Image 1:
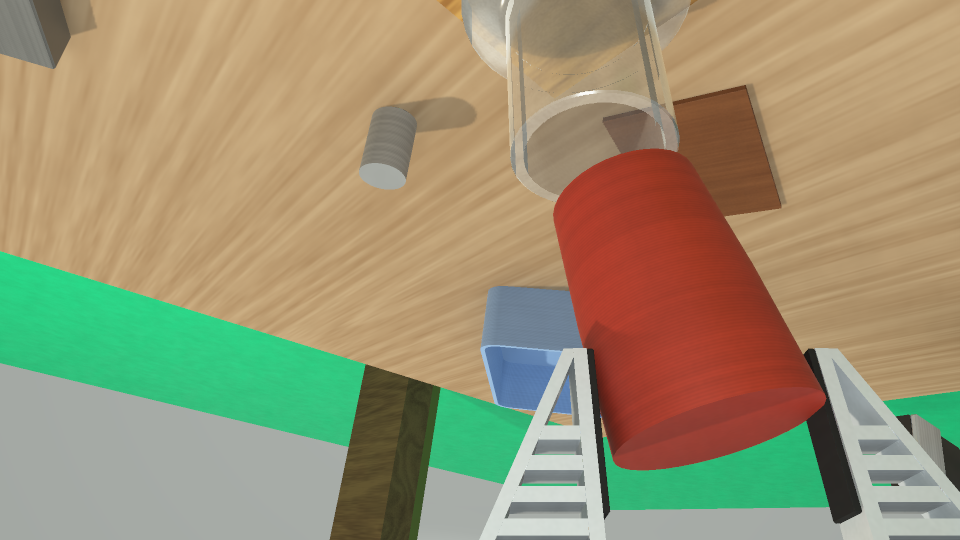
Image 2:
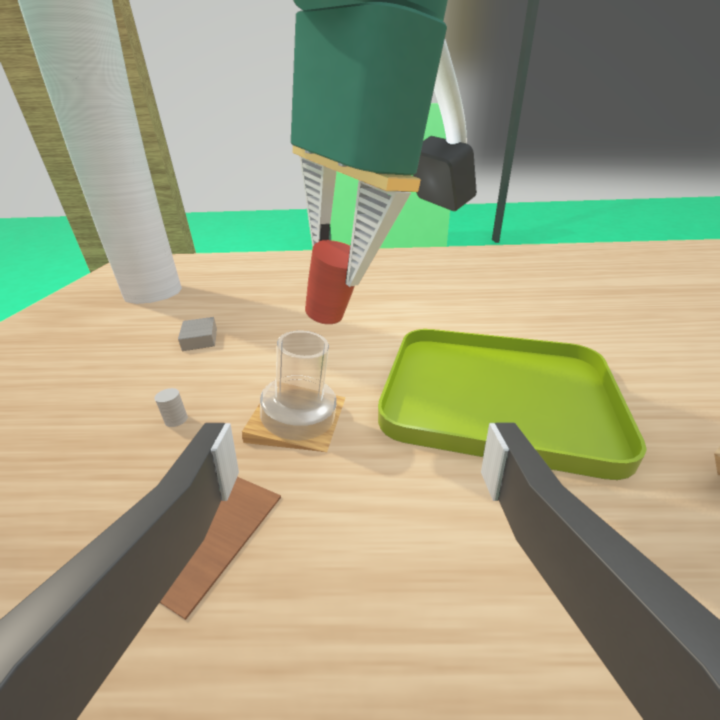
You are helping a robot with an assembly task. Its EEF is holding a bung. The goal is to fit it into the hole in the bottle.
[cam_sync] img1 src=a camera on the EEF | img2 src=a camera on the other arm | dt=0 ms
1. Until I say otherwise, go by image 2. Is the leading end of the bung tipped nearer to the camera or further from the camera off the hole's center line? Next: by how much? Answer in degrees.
Further, 10 deg
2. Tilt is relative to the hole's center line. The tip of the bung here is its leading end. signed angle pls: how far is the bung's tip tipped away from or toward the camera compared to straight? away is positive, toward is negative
+10°
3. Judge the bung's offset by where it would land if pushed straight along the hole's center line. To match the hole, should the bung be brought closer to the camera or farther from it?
Closer
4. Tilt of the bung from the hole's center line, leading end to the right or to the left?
Left
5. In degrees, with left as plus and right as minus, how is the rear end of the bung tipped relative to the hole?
-6°
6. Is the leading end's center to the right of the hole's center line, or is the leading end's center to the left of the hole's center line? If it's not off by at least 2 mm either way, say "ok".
Right
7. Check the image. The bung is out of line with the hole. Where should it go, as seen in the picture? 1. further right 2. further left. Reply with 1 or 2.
2
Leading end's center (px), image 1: (623, 199)
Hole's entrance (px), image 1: (593, 154)
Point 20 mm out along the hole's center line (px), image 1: (602, 228)
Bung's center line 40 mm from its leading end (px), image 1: (704, 402)
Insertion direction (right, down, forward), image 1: [0.00, -0.85, 0.53]
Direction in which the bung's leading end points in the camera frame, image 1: [-0.19, -0.83, 0.52]
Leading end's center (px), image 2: (324, 311)
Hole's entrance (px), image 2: (303, 343)
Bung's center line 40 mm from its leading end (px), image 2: (336, 261)
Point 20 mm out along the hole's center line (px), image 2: (305, 318)
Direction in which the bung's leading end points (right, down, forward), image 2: [-0.25, 0.70, 0.67]
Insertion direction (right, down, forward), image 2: [-0.15, 0.82, 0.55]
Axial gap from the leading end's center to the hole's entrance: 23.4 mm
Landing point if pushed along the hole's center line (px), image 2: (321, 340)
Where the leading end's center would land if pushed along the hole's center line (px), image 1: (610, 108)
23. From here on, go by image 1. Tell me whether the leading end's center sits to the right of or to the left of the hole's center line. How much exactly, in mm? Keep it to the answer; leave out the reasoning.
Right, 4.6 mm
